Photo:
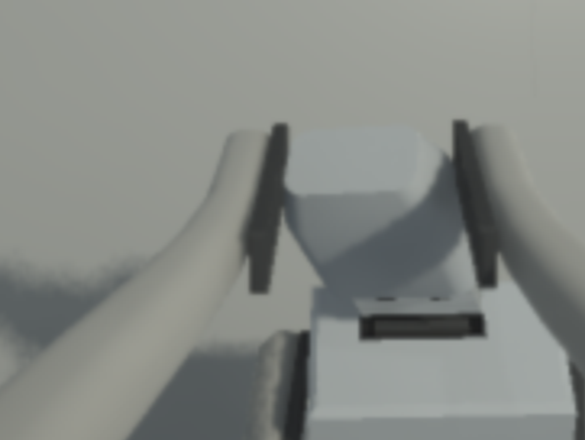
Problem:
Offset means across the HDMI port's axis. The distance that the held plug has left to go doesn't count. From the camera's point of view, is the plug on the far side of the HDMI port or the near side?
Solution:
The near side
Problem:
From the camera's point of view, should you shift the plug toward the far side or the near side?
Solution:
The far side
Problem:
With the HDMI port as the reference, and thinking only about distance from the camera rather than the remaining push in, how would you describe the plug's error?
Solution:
Closer to the camera than the target
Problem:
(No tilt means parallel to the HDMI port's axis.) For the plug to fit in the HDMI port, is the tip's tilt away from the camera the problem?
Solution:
Yes
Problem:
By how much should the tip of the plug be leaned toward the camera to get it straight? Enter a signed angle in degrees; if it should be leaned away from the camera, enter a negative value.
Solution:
13.8°
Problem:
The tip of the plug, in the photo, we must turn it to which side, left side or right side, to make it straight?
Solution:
left
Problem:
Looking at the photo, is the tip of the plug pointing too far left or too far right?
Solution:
It's pointing too far right.
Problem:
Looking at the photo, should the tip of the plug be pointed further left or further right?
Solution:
It should be pointed further left.
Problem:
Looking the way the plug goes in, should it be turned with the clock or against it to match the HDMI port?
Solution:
Against it
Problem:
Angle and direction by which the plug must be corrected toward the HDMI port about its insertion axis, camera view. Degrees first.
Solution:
8.8° counterclockwise
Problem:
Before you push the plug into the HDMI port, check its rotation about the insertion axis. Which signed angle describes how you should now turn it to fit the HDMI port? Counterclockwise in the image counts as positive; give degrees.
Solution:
+8.8°
